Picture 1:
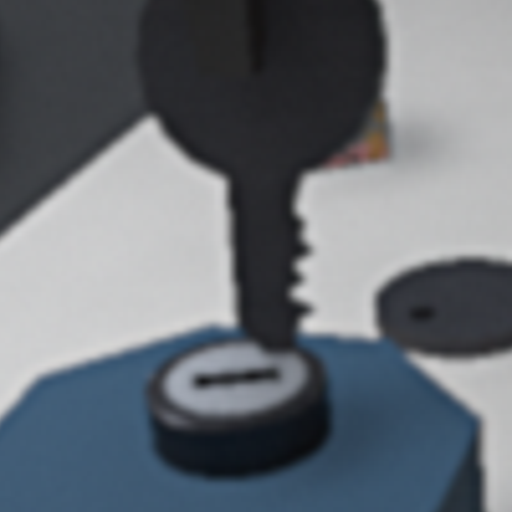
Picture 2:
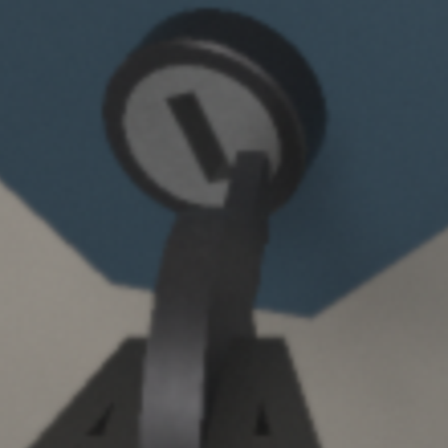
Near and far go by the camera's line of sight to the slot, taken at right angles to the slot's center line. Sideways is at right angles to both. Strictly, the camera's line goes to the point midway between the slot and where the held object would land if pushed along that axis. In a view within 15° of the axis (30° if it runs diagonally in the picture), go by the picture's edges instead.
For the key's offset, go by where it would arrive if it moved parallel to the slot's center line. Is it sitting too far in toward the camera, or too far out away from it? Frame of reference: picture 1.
Too far out away from it
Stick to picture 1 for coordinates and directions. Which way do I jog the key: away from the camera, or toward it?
toward
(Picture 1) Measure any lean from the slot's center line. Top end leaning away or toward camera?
away
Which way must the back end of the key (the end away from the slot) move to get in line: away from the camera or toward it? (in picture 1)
Toward it
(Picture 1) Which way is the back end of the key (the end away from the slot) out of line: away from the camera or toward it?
Away from the camera
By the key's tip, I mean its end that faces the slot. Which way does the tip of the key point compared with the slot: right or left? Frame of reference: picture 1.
Left
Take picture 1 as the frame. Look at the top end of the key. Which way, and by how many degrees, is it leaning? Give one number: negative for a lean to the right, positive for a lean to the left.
-2°
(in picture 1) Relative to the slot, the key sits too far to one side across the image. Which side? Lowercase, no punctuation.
right
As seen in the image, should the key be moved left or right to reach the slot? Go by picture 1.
Left
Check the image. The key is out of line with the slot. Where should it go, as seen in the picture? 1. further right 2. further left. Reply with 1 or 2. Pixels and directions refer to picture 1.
2
